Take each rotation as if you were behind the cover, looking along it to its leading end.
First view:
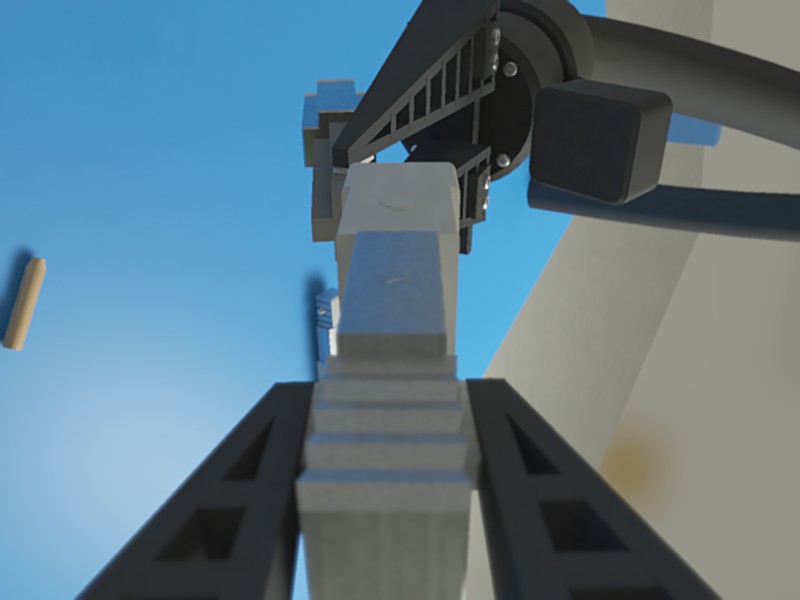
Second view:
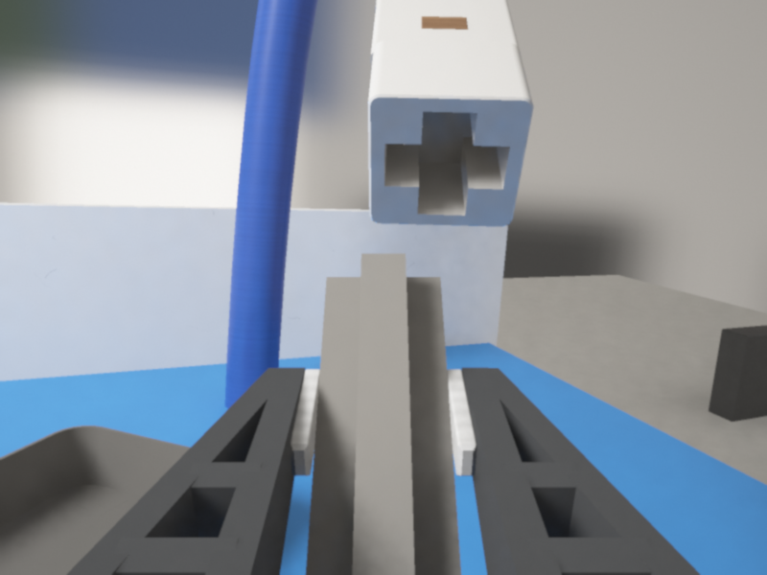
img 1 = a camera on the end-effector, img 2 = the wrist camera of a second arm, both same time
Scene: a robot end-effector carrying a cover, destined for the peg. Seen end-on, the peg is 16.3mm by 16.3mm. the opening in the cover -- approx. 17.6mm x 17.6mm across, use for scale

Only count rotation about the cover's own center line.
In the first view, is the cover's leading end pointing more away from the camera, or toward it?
Away
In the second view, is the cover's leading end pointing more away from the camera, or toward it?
Toward
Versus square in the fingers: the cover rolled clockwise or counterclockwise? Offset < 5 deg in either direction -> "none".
none
